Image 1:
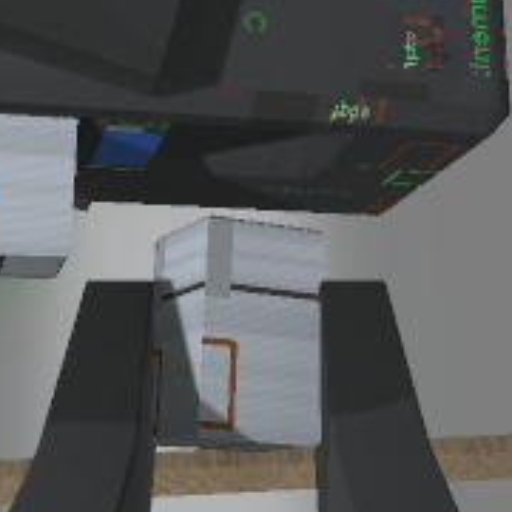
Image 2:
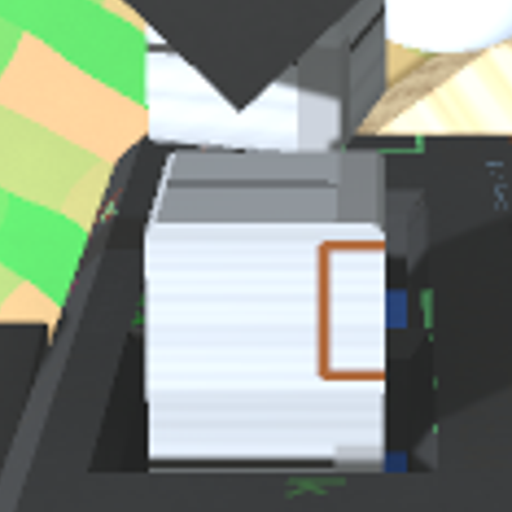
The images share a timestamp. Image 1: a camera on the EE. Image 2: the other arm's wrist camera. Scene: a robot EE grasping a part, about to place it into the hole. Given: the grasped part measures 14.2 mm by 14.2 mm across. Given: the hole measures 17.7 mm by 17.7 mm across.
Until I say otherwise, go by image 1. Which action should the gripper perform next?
Twist the part 14° counterclockwise, as seen from its rear end. Shift the part 2 mm farther from the camera. Then guide it straight in.

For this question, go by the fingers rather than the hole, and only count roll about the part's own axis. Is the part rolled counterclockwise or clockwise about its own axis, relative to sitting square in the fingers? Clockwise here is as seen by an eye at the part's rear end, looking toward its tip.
clockwise
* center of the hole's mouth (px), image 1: [245, 153]
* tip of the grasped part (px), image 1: [239, 233]
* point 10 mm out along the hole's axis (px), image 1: [245, 239]
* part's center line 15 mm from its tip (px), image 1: [233, 372]
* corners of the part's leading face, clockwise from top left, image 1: [162, 236], [211, 214], [319, 230], [265, 250]
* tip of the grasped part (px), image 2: [271, 119]
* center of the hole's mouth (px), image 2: [290, 238]
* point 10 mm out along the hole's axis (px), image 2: [290, 112]
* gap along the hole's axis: 10 mm
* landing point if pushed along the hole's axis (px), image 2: [272, 242]
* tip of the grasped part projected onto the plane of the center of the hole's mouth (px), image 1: [240, 149]

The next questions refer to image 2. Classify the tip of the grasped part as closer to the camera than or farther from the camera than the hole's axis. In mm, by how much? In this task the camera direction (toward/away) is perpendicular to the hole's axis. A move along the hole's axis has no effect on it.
1 mm closer

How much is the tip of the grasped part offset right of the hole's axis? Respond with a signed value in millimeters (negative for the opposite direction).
-1

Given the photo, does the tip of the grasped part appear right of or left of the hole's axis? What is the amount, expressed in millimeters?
1 mm left
